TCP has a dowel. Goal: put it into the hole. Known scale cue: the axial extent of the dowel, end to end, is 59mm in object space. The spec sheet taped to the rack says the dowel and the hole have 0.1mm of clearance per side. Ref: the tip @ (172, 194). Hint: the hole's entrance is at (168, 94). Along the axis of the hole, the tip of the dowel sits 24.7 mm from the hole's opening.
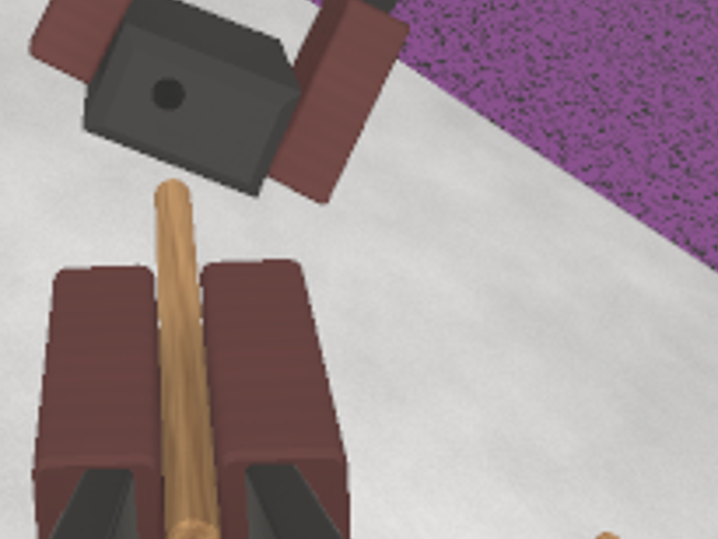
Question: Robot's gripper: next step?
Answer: Tilt the dowel's tail end 5° towards the camera, pivoting on its tip. Move the dowel 0.6 mm right and 4.5 mm towards the camera. Then slide it straight in.
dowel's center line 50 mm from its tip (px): (189, 471)
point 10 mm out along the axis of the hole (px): (170, 118)
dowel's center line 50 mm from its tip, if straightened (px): (191, 423)
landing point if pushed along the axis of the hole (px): (167, 125)
